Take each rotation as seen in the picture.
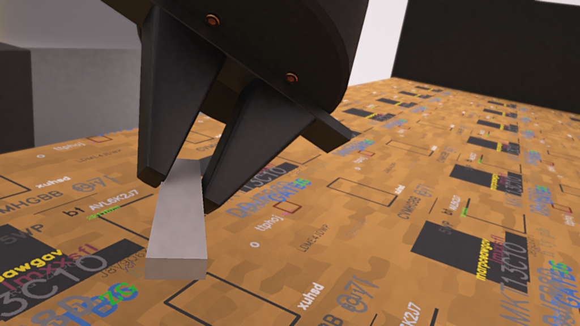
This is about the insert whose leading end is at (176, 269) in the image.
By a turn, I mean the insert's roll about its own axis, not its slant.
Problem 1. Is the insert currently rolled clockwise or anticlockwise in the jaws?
Anticlockwise
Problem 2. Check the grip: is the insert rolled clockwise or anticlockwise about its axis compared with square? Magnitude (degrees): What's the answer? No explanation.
Anticlockwise, 28°
